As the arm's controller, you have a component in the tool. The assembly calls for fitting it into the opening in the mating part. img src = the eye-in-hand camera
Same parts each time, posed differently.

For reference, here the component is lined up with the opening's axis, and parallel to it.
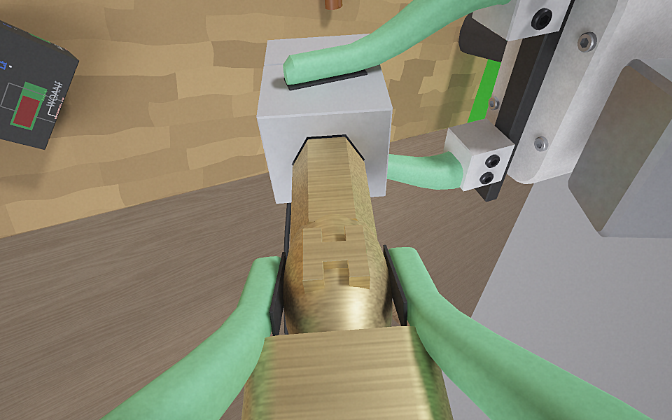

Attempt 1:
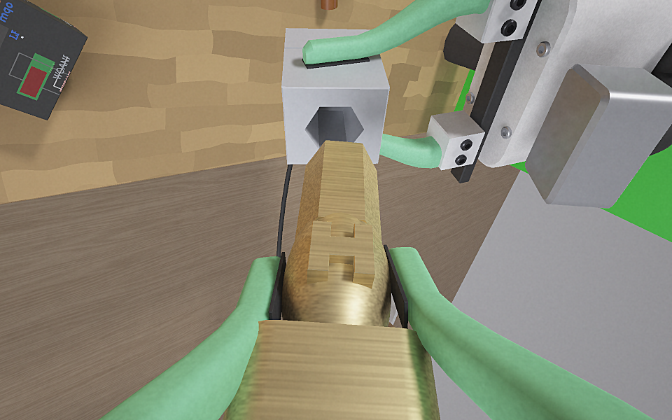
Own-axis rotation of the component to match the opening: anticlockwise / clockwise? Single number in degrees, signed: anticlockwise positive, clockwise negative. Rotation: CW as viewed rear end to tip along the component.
1.8
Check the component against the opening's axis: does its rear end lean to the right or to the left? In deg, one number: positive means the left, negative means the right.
5.1
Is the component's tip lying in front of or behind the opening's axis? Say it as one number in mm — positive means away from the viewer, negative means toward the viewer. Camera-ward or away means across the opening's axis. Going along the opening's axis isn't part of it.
-6.1

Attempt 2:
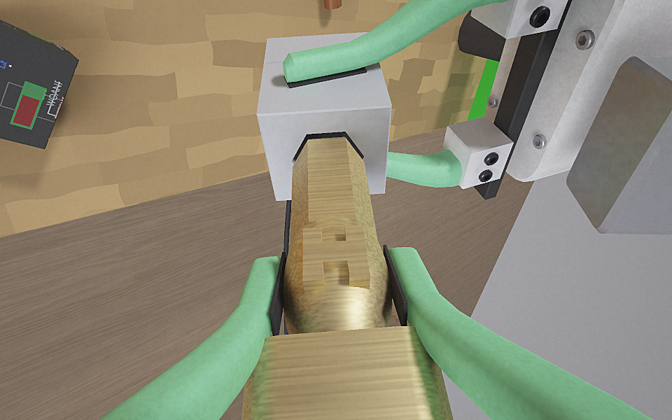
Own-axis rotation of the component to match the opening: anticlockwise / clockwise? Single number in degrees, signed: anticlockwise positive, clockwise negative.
0.0
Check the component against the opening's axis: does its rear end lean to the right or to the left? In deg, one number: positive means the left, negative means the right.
0.1
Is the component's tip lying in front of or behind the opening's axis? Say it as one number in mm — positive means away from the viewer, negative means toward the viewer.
0.1

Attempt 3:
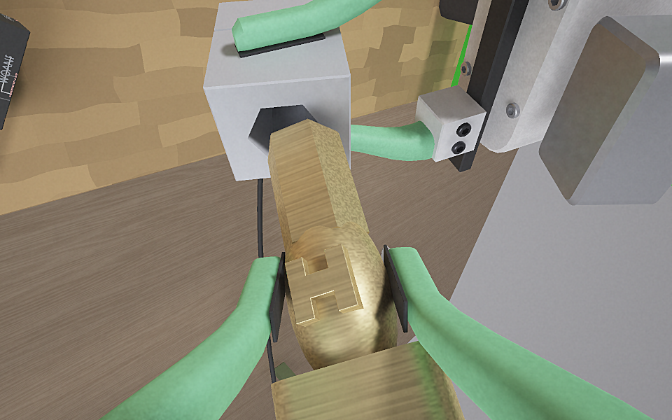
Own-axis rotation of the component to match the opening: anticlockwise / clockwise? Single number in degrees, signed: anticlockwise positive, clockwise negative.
-17.0
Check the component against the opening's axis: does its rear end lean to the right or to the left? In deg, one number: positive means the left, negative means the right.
-8.1
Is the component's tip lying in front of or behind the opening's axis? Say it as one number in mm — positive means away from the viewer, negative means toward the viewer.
0.2

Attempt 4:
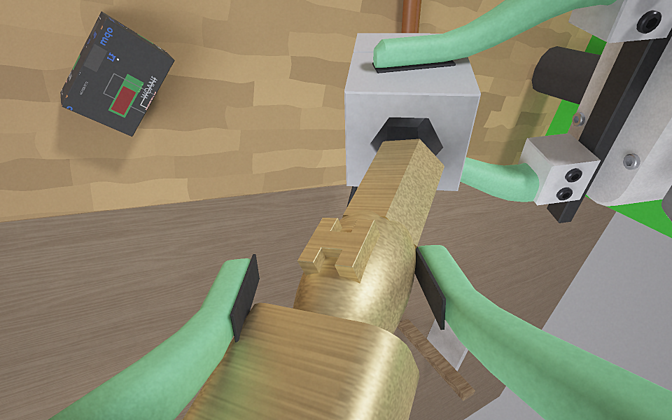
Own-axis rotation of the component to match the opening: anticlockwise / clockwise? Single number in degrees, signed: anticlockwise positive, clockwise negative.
-17.2
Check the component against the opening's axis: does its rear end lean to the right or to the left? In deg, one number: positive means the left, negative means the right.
16.4
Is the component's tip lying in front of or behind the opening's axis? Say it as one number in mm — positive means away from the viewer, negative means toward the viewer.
2.7

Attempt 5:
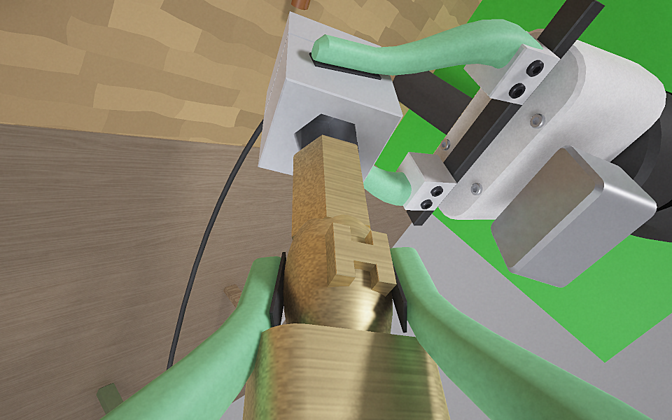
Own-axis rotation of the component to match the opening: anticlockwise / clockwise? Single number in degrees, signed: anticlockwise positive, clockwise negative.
0.0
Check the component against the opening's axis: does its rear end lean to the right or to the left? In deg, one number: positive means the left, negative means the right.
0.0
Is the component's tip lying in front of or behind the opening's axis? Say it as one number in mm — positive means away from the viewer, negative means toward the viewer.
0.0

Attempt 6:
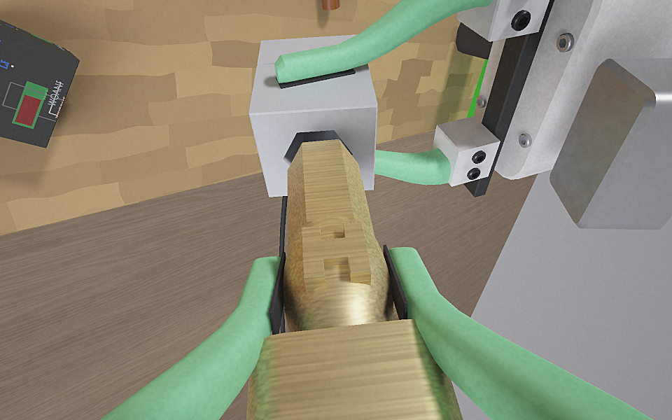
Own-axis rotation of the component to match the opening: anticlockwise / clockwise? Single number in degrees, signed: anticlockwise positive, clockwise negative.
0.0
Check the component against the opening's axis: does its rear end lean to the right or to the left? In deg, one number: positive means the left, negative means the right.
-2.2
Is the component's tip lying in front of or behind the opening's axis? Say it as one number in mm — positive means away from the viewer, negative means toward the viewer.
-1.3

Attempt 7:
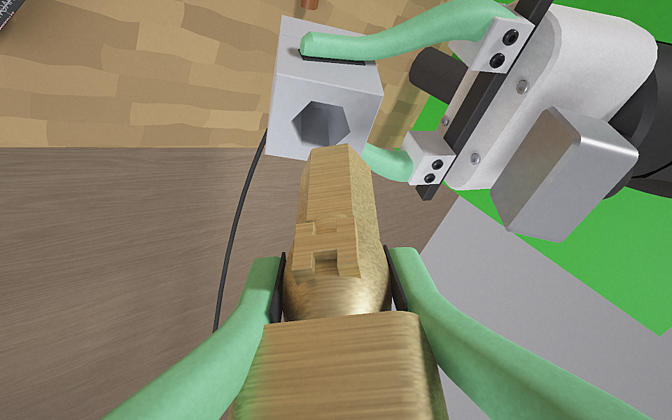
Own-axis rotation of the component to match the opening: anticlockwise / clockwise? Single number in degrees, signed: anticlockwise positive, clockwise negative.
-23.9
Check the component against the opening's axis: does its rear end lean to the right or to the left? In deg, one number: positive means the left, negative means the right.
2.6
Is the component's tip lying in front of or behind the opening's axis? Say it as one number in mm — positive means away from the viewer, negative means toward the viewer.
-2.2
